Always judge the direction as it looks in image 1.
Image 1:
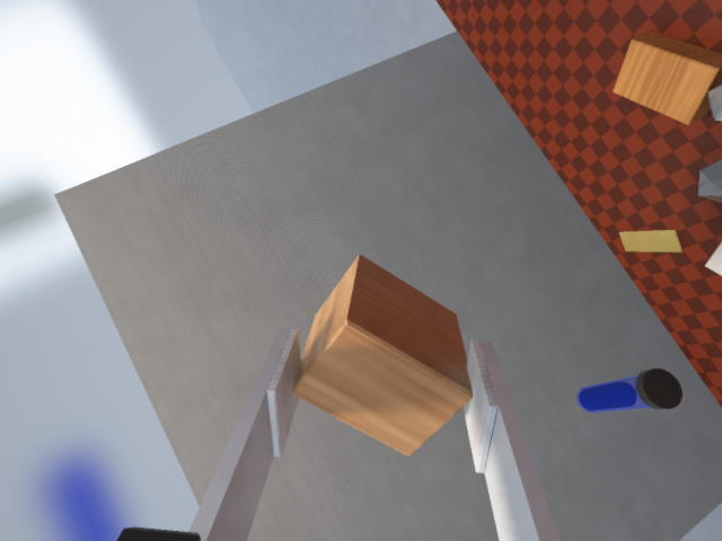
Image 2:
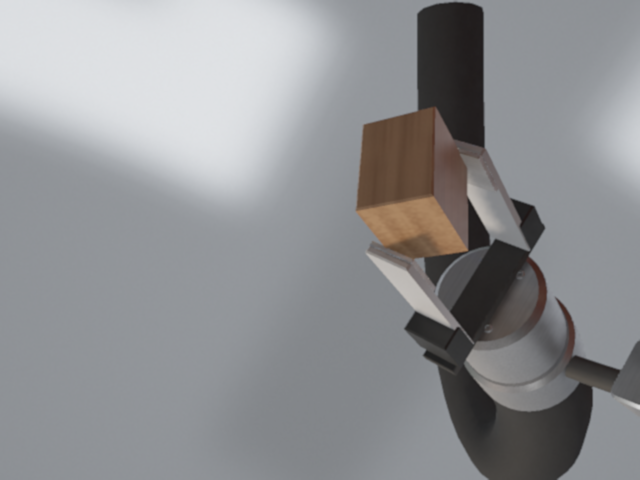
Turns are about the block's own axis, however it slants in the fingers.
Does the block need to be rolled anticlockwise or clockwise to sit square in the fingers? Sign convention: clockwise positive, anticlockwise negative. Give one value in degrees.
-32
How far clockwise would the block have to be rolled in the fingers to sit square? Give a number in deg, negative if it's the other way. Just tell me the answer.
-32
